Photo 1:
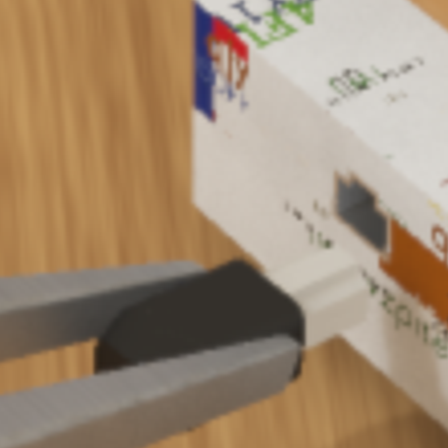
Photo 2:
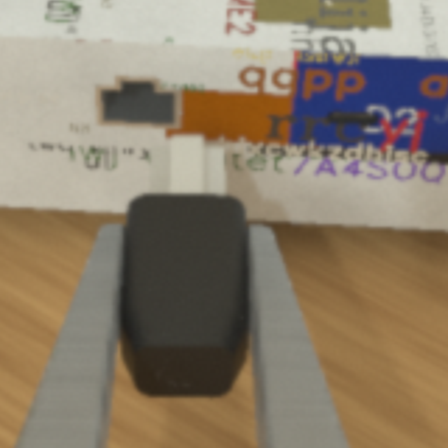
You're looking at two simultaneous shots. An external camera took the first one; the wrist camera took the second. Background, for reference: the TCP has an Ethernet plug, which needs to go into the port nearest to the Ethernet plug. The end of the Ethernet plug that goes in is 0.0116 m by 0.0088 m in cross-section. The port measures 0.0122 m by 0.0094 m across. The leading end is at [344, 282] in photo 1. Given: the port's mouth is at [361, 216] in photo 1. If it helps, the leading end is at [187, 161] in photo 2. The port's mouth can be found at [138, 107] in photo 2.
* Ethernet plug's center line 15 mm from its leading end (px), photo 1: [268, 318]
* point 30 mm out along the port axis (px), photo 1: [201, 293]
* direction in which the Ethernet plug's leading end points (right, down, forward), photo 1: [0.77, -0.43, 0.46]
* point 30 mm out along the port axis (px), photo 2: [119, 246]
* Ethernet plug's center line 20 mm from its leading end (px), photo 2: [185, 250]
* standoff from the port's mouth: 9.9 mm
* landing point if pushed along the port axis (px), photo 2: [191, 118]
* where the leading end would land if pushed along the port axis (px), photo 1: [396, 256]

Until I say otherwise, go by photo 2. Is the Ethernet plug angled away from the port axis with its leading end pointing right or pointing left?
left

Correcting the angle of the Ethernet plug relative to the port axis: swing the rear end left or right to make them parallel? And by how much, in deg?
3° left

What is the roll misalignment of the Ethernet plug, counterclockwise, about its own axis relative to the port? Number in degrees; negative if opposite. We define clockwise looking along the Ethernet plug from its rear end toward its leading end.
0

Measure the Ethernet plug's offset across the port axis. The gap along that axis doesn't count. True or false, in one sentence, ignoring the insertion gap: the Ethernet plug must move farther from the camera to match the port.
False, it must not move farther from the camera.

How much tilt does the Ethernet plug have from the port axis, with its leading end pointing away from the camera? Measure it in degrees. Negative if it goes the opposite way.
5

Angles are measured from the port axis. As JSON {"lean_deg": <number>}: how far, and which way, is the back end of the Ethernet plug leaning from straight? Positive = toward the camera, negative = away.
{"lean_deg": 5}

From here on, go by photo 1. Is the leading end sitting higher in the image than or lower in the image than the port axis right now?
lower

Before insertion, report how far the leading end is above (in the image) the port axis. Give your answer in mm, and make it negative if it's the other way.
-7.7
